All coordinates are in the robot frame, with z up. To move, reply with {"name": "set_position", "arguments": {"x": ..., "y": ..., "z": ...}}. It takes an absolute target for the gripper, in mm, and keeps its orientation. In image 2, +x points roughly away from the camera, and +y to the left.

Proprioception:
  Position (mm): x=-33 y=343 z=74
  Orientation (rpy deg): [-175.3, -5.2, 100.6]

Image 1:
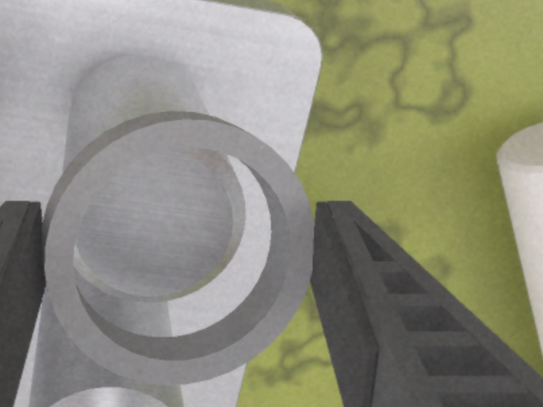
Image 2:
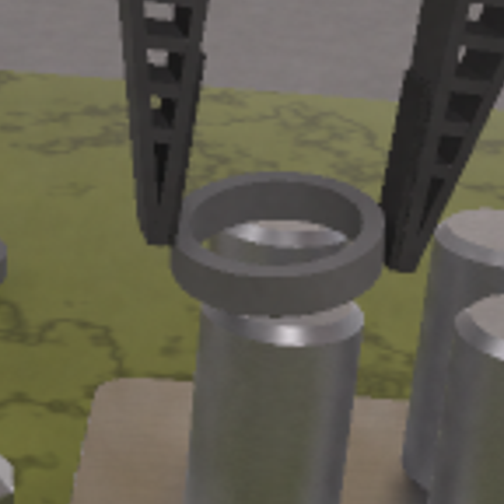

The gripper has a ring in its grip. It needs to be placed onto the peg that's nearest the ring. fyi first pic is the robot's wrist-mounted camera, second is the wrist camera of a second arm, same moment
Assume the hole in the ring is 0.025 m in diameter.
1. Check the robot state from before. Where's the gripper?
x=-33 y=343 z=74
